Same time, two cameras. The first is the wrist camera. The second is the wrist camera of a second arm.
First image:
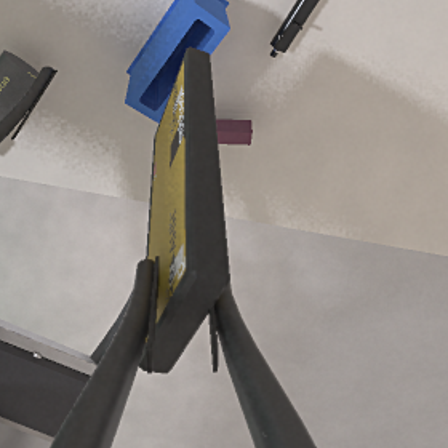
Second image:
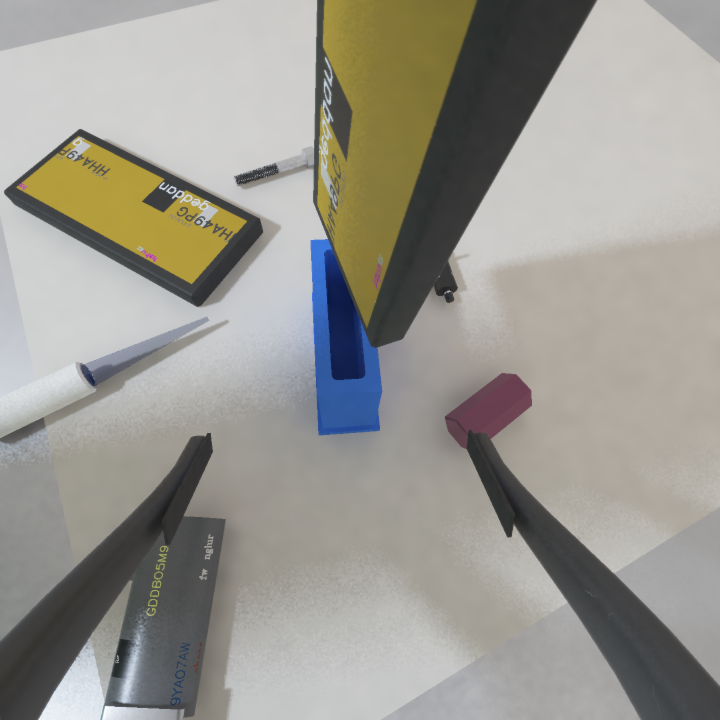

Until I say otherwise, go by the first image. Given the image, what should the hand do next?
Swing the gripped part's rear end 7° towards the camera, pivoting on its leading end. Twist it 16° clockwise, as seen from its rear end. Shift the gripped part 2 mm left and 3 mm towards the camera. Then push it straight in.
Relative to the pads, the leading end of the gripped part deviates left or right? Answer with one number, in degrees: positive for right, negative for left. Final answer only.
0
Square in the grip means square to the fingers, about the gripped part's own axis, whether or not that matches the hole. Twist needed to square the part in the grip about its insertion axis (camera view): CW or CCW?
CCW
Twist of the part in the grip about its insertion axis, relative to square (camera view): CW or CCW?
CW
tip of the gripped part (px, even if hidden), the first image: (180, 97)
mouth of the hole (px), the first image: (175, 67)
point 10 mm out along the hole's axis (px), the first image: (175, 75)
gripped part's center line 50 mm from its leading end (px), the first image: (180, 169)
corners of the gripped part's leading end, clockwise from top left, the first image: (189, 48), (206, 53), (172, 140), (156, 136)
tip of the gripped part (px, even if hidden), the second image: (356, 267)
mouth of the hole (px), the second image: (343, 309)
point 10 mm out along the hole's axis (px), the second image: (343, 295)
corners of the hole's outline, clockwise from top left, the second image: (323, 249), (353, 248), (366, 378), (331, 380)
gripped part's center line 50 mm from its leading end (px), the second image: (381, 146)
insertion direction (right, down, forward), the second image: [-0.03, 0.42, 0.91]
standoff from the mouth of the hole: 28 mm
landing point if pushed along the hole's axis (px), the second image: (354, 312)
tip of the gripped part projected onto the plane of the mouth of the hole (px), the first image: (180, 73)
